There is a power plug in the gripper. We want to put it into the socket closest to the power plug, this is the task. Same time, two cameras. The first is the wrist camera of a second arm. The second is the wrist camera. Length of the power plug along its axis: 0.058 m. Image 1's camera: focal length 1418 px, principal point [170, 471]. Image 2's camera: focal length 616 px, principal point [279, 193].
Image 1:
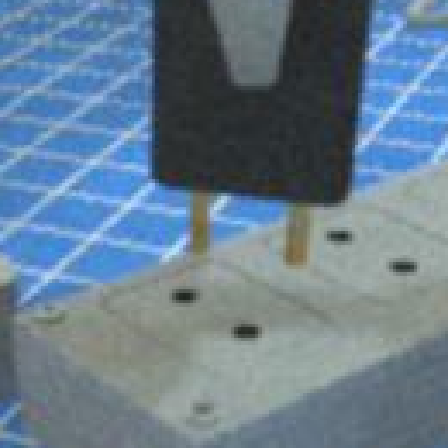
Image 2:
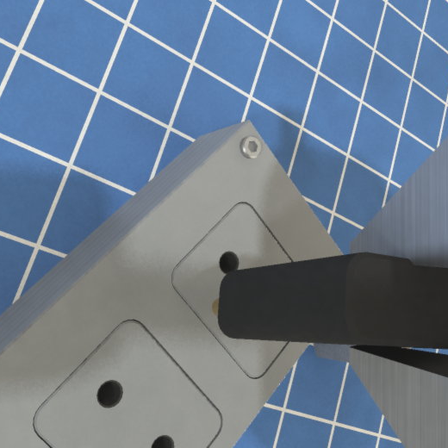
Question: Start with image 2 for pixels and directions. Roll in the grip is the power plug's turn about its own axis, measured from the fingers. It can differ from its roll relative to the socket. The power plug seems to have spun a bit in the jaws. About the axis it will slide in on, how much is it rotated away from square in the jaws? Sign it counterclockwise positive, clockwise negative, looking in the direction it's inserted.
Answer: -8°
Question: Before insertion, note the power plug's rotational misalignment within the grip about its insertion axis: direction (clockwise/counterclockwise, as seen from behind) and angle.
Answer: Clockwise, 8°
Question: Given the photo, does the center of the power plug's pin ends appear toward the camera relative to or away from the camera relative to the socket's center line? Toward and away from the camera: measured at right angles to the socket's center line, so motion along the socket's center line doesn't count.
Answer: toward
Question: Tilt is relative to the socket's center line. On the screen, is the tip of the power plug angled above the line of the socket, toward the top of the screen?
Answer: No
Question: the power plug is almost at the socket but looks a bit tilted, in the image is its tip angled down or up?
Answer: its tip is angled down.
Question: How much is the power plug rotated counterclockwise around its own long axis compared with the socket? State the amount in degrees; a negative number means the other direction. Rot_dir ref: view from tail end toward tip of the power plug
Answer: 40
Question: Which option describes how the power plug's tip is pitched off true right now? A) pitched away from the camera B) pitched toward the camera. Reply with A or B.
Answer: A
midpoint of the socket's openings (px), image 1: [215, 313]
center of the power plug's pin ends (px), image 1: [246, 256]
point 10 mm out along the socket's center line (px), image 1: [214, 267]
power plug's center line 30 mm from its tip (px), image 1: [255, 111]
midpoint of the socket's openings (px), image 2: [250, 289]
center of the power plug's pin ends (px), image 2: [254, 310]
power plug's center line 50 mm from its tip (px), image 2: [402, 305]
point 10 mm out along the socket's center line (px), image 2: [272, 290]
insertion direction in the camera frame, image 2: [-0.60, 0.09, 0.80]
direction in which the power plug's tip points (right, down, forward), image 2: [-0.55, 0.17, 0.82]
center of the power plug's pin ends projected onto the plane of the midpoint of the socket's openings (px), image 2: [231, 308]
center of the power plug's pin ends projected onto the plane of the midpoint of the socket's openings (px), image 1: [245, 303]
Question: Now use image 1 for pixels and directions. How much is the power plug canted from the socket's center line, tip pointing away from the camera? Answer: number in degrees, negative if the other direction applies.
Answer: 5
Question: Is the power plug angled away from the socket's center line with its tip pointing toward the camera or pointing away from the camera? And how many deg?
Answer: away, 5°
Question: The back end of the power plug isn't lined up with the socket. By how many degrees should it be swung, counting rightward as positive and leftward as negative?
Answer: -3°
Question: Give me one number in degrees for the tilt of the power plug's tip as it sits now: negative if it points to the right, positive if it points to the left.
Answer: +3°
